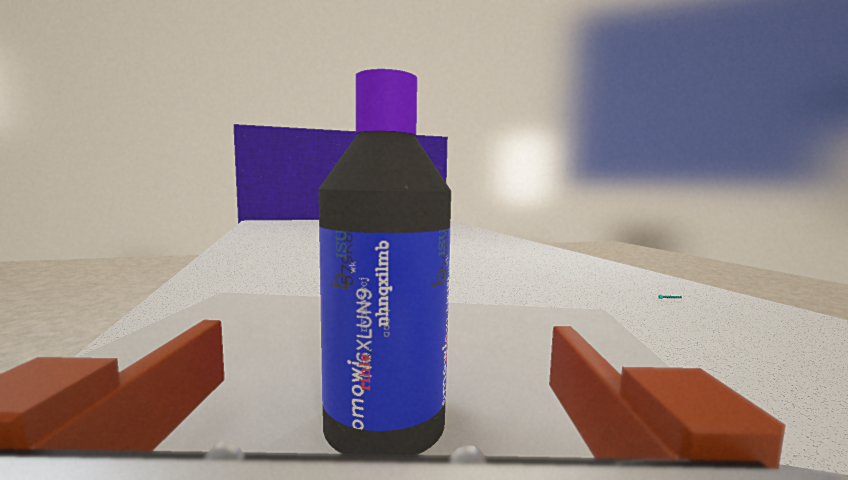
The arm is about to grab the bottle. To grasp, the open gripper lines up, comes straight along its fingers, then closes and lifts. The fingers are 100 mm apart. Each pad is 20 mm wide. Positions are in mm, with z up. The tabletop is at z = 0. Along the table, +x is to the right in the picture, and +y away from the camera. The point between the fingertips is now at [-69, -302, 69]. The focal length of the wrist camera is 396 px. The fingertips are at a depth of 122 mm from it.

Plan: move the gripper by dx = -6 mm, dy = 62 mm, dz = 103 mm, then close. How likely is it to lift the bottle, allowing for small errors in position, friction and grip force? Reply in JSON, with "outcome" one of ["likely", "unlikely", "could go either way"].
{"outcome": "unlikely"}

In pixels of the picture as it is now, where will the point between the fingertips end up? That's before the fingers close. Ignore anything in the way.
[389, 61]

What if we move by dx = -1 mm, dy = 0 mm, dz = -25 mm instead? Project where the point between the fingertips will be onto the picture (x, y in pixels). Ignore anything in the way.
[385, 425]

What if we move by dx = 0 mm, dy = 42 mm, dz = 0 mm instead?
[396, 309]

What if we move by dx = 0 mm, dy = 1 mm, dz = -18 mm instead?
[387, 403]

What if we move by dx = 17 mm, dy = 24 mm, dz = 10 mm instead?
[440, 299]
